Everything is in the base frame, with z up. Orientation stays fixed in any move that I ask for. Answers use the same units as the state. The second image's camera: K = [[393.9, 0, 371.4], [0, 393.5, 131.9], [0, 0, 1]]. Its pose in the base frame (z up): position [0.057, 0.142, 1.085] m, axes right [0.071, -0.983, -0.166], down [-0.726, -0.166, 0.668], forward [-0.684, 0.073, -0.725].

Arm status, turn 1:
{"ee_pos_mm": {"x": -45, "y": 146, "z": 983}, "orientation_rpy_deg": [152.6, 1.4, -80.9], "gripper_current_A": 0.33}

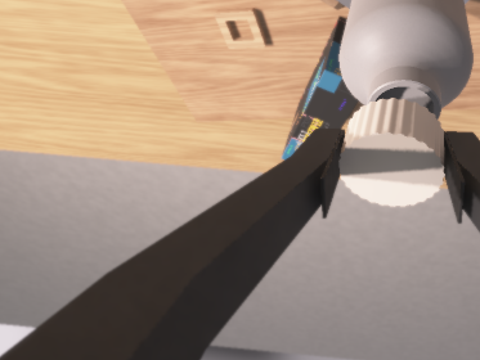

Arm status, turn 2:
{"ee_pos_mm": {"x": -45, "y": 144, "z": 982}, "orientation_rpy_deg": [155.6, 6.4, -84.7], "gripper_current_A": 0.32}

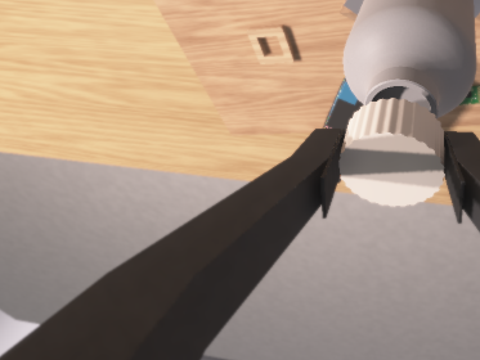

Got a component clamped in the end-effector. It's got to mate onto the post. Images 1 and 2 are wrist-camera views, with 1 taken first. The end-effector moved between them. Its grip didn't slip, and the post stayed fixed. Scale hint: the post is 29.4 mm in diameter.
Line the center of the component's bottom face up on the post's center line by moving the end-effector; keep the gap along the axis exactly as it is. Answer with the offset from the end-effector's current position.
{"x": 0, "y": 0, "z": 0}
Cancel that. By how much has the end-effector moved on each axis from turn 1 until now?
{"x": 0, "y": -2, "z": -1}
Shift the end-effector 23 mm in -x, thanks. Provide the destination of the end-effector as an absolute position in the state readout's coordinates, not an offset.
{"x": -68, "y": 144, "z": 982}
